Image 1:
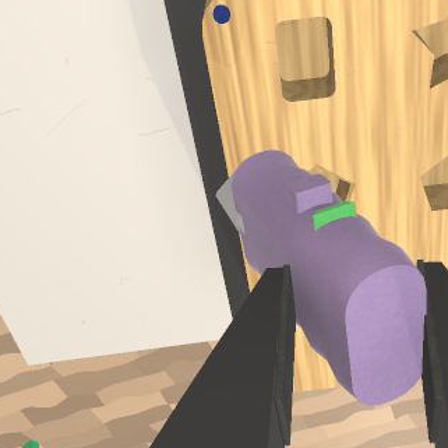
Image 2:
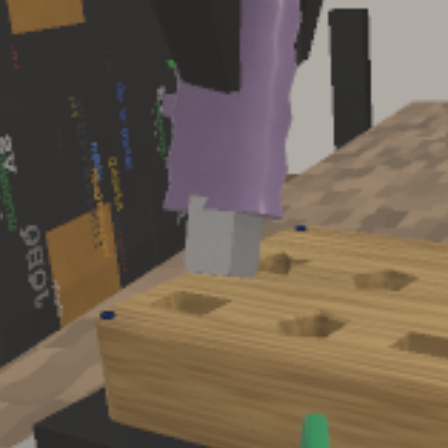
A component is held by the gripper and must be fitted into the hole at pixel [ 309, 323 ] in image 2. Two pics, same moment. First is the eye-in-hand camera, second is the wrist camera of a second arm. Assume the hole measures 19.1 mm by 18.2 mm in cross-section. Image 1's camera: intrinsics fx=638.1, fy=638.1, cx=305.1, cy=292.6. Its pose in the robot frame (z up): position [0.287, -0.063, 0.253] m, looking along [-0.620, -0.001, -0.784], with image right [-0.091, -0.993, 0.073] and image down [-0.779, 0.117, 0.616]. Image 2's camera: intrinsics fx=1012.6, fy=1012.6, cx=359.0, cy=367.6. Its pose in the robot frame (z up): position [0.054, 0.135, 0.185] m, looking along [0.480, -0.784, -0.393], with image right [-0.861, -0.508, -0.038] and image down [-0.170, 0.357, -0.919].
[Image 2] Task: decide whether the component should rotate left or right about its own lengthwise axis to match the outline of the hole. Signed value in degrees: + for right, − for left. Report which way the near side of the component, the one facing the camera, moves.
-1
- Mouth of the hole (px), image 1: [318, 199]
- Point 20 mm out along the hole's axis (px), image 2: [304, 250]
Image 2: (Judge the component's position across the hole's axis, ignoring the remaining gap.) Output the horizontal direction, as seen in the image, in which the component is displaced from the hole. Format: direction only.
left
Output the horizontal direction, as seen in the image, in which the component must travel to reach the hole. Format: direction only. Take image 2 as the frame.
right
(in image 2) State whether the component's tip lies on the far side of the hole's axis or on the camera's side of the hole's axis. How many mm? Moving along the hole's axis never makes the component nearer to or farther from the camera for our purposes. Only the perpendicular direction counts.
Camera's side, 5.9 mm
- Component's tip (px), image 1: [249, 191]
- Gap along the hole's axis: 16.9 mm
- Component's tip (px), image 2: [217, 275]
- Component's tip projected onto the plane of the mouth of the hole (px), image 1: [249, 161]
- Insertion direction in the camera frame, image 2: [0.04, 0.92, 0.39]
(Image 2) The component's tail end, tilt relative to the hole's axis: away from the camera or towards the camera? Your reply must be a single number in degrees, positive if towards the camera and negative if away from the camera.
-19
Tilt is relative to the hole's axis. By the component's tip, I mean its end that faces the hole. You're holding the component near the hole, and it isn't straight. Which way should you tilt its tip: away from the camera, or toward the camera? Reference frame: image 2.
away
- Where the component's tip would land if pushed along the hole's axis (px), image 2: [223, 338]
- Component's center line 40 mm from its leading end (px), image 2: [231, 111]
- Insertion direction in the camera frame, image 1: [-0.07, -0.62, 0.78]
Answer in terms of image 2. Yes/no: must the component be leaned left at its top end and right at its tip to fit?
yes
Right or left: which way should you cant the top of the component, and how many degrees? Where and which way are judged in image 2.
Left, 10 degrees
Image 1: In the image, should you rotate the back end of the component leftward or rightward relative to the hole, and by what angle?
Leftward, 21°
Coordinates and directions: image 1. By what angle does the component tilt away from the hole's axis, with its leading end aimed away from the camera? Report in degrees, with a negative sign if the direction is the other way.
4
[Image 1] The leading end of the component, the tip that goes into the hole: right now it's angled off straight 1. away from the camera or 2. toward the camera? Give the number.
1
